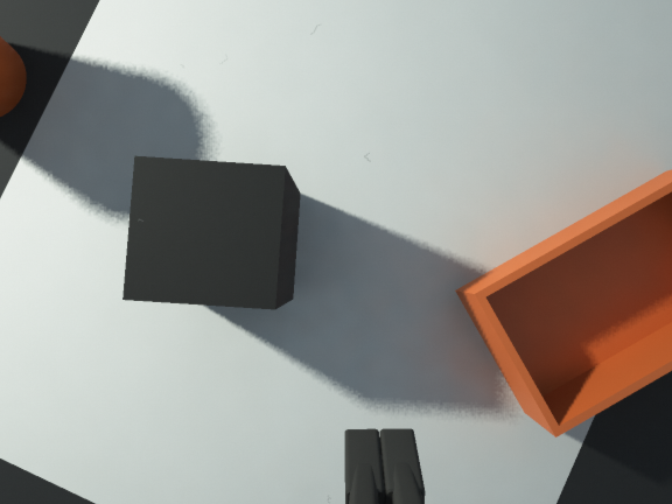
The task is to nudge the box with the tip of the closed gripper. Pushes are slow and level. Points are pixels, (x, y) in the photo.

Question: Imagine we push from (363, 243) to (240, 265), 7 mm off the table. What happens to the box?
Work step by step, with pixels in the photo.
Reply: In the photo, it goes mostly left.
The center of mass is at (225, 238). Projected to the push's height, it's at (238, 241).
The push's line passes below the center of mass.
Pushing left, below the center of mass, turns it clockwise.
Answer: It slides, and turns clockwise by about 30° (seen from above).
